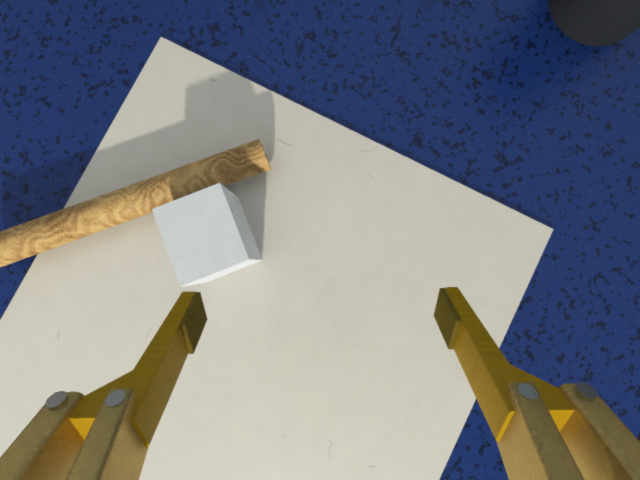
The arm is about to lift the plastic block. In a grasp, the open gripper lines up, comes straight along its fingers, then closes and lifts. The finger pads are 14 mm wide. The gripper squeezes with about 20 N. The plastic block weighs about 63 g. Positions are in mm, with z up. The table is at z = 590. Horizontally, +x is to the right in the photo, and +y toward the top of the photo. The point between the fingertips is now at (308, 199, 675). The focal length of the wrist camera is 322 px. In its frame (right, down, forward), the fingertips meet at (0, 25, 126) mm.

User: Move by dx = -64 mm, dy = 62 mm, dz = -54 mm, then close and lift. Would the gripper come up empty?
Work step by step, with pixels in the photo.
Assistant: Open fingertips: (129, 184) and (288, 181)
Their height above the table: 31 mm
Way in: clear.
The fingers overlap it by 16 mm from their tips.
They meet a corner or a slope.
That's too steep for friction to hold.
Answer: Yes.

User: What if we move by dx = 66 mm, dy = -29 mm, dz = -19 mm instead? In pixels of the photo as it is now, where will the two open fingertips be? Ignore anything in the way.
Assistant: (365, 365) and (568, 362)

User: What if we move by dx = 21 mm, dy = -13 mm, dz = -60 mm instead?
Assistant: (277, 313) and (435, 311)
